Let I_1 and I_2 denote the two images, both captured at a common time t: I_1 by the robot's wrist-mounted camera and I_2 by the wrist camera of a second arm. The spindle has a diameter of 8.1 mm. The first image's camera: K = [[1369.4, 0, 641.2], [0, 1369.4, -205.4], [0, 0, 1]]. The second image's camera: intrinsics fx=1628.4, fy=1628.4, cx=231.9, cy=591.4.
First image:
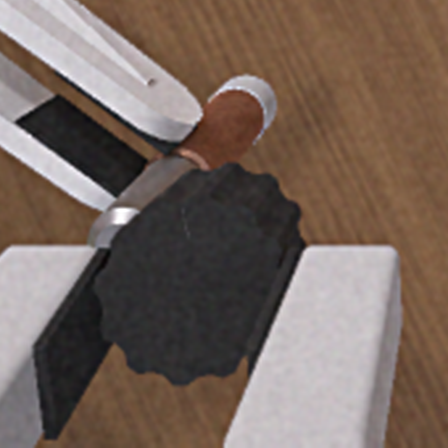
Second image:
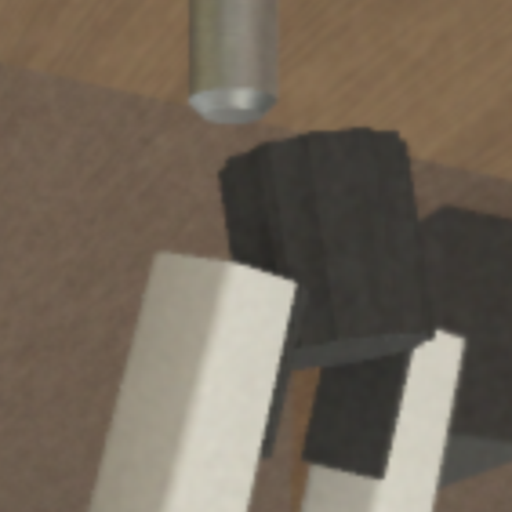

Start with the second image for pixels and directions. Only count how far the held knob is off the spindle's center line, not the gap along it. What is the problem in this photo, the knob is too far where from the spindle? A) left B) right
B
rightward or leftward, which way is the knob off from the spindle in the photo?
rightward
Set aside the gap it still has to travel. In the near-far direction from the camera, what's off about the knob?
It's too far from the camera.
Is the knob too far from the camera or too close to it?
Too far from the camera, by 9.2 mm.
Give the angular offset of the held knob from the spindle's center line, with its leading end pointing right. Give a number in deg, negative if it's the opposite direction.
-9
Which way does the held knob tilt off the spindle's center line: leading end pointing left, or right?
left
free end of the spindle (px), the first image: [119, 247]
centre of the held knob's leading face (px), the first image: [223, 245]
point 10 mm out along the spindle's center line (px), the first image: [89, 281]
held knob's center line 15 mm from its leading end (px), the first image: [198, 278]
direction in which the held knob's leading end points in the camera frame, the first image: [-0.14, 0.10, 0.99]
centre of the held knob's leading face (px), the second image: [311, 157]
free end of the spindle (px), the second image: [233, 115]
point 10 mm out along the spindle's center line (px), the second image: [233, 226]
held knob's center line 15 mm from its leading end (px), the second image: [335, 311]
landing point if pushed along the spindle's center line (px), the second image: [311, 141]
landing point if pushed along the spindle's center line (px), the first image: [226, 240]
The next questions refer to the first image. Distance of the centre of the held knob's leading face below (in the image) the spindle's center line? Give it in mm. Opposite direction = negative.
-0.5
